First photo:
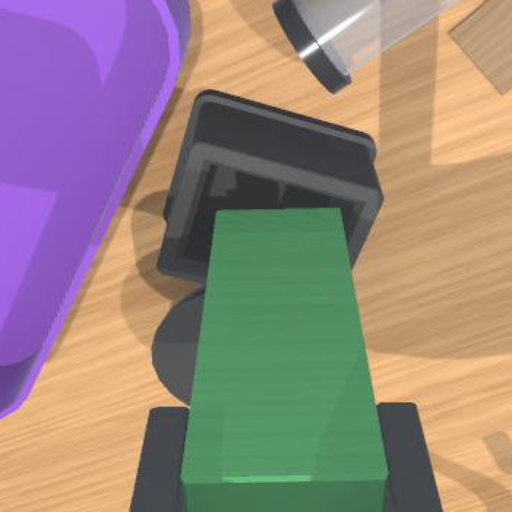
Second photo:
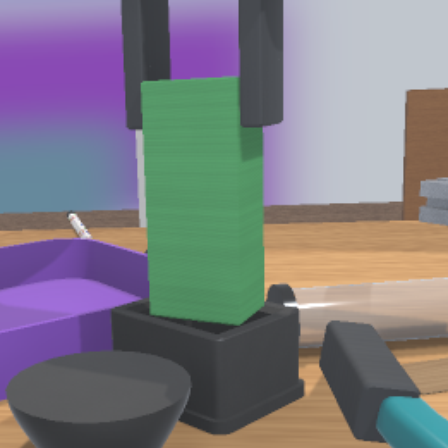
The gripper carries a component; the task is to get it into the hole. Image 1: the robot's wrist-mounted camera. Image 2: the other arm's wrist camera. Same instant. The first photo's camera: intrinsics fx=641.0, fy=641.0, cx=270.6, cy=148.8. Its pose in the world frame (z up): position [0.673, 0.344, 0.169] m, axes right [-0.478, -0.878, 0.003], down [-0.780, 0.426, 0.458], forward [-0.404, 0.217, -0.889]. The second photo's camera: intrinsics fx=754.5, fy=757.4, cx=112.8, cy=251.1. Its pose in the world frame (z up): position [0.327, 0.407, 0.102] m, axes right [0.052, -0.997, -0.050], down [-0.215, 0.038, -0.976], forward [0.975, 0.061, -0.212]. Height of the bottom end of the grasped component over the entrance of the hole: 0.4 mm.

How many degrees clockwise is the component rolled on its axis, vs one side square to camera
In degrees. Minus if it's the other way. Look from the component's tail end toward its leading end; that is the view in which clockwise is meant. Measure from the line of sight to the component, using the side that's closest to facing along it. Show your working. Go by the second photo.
Across its leading end, its midline runs from [166, 306] to [250, 316]
Square to the camera, that would run from [162, 311] to [253, 310]
So it's rolled about 24° clockwise
Answer: +24

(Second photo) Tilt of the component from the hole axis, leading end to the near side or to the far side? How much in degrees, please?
0°

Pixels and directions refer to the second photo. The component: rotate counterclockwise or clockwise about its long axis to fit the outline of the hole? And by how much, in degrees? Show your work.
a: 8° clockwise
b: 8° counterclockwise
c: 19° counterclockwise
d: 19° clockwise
Across its leading end, its midline runs from [166, 306] to [250, 316]
Matched to the hole, that would run from [175, 303] to [243, 320]
So it's rolled about 19° counterclockwise
Answer: d

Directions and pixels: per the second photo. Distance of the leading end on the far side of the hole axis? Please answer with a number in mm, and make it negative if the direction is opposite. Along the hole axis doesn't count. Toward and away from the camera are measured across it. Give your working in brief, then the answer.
The second photo: leading end at [207, 311], hole at [202, 309]
The first photo: leading end at [278, 244], hole at [267, 234]
Let g be the gap along the axis, d the offset away from the second photo's camera, and s the offset to the right in the second photo
s ≈ 1.7 mm
In the second photo it looks -0.8 mm out along the axis: 0.96 g + 0.29 d = -0.8
In the first photo it looks 2.6 mm out along the axis: 0.57 g - 0.74 d - 0.35 s = 2.6
Solving: g = 0.4 mm, d = -4.0 mm
Answer: -4.0

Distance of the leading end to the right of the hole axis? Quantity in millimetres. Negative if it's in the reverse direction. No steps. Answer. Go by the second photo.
+1.7

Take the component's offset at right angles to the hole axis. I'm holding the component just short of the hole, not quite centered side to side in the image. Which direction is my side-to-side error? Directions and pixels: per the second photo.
Rightward.
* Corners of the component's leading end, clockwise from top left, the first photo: [219, 211], [337, 208], [335, 275], [223, 278]
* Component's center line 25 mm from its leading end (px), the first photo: [280, 305]
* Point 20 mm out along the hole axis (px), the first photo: [266, 281]
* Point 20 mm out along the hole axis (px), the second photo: [201, 253]
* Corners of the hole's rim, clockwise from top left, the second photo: [131, 308], [191, 290], [276, 309], [216, 331]
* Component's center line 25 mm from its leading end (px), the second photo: [206, 240]
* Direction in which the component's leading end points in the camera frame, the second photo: [0.05, 0.98, 0.21]
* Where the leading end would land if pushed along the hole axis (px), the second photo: [207, 312]
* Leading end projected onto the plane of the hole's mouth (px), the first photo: [278, 243]

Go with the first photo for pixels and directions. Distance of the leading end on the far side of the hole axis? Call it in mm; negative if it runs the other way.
+2.9
